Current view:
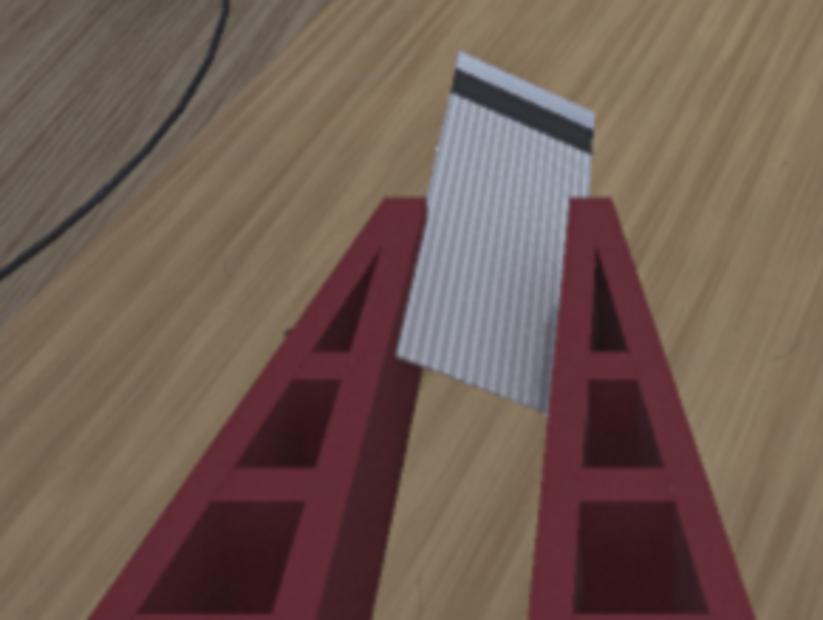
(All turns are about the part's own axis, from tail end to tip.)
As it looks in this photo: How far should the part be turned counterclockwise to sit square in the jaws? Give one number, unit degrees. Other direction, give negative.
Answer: 30
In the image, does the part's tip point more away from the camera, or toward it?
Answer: Away
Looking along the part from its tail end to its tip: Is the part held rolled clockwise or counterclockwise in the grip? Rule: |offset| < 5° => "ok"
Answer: Clockwise
